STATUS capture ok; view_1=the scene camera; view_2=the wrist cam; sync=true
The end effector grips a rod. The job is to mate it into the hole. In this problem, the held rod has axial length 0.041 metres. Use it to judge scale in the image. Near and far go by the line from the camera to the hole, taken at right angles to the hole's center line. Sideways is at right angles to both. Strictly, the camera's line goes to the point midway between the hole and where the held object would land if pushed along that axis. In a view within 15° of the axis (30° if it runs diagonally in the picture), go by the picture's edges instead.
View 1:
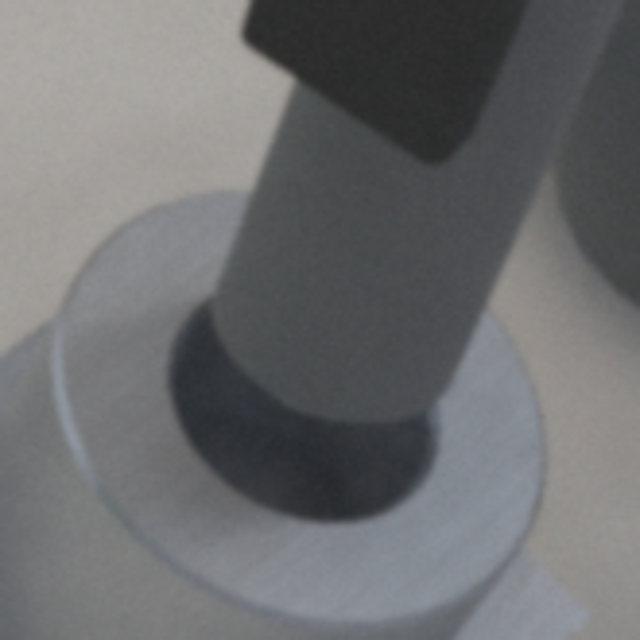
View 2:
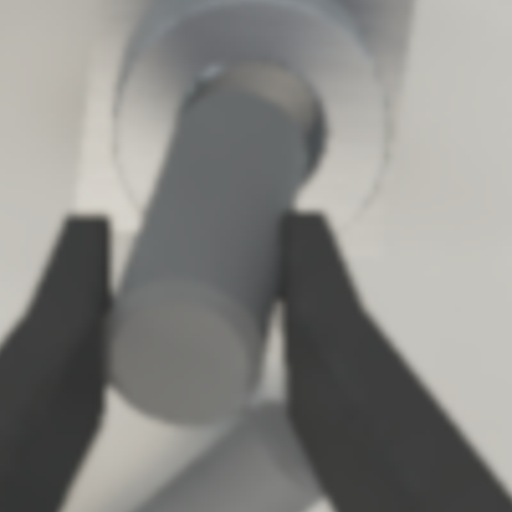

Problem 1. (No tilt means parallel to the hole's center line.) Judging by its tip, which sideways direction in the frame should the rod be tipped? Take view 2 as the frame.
Left

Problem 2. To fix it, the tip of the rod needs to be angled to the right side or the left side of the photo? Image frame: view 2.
It needs to be angled to the left side.

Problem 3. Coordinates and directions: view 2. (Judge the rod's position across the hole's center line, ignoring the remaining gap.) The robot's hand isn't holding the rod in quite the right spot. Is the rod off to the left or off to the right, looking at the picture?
It's off to the left.

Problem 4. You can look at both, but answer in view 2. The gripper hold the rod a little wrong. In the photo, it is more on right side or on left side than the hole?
Left side

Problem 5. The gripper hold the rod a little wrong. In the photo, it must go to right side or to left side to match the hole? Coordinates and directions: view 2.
Right side

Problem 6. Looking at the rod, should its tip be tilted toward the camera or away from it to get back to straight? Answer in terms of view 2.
away

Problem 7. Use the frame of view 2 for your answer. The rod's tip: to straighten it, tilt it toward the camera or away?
Away, by 8°.

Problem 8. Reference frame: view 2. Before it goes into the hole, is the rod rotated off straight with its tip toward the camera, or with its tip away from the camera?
It's rotated with its tip toward the camera.
